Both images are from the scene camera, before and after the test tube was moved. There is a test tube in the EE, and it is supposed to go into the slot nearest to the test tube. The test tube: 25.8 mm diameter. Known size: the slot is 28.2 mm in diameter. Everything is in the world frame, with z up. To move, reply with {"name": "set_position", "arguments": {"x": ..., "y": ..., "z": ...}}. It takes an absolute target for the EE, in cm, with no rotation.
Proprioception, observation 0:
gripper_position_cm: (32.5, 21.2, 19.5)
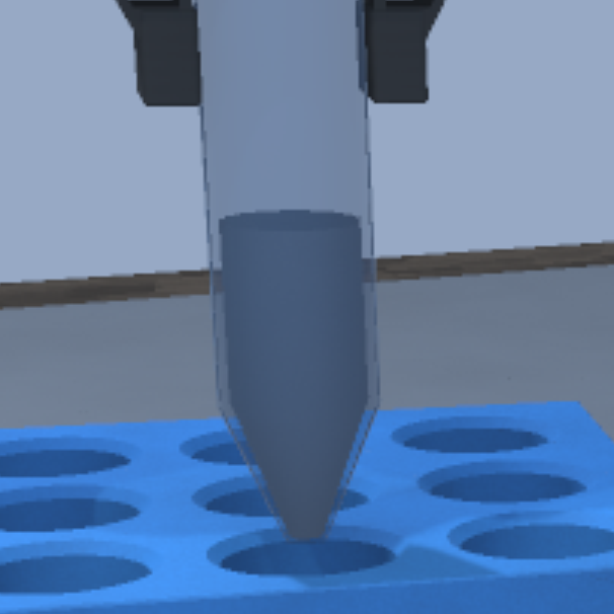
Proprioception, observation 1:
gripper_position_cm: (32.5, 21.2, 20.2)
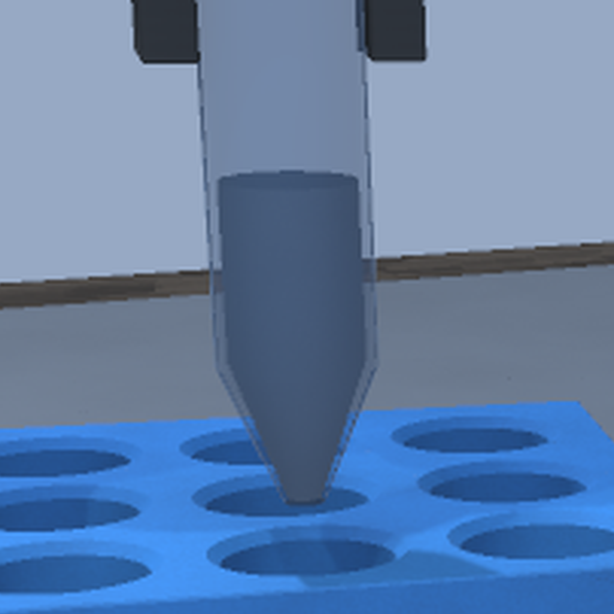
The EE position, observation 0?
(32.5, 21.2, 19.5)

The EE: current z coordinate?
20.2
